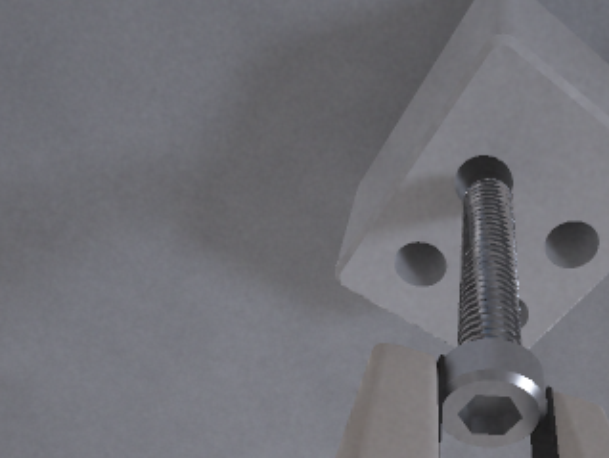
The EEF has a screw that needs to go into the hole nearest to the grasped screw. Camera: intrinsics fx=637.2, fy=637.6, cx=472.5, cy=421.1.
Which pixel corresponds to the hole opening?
(483, 183)
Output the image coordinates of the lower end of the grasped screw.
(488, 201)
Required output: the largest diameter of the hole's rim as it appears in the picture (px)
58
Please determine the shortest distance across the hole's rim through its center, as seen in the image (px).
55
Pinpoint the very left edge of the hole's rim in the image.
(454, 183)
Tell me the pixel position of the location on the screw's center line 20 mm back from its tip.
(488, 277)
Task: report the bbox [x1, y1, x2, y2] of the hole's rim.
[454, 155, 513, 210]
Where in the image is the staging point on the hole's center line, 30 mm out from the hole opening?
(482, 299)
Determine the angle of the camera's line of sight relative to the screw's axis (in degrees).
29
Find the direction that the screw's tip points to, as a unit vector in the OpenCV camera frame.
[0.01, -0.74, 0.67]
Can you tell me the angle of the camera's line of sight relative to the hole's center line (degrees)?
28
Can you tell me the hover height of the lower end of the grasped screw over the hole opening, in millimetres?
4.2
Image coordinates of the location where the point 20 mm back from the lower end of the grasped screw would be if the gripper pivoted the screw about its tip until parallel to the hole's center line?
(488, 276)
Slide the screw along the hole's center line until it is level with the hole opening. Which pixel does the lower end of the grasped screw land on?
(488, 187)
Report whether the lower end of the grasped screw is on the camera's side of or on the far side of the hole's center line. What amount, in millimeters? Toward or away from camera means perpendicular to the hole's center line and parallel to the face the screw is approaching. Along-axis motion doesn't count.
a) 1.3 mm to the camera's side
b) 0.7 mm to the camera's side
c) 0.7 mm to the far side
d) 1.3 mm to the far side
c
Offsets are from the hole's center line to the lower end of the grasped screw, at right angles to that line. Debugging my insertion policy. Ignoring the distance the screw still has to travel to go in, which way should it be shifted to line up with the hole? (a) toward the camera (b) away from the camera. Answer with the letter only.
a
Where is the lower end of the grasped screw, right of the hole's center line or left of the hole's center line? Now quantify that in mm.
0.7 mm right
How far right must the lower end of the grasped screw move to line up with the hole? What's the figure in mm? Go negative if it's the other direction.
-0.7
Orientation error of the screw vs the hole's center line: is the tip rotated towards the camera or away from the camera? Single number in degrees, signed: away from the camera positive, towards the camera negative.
0
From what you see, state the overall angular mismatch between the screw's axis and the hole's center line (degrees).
0
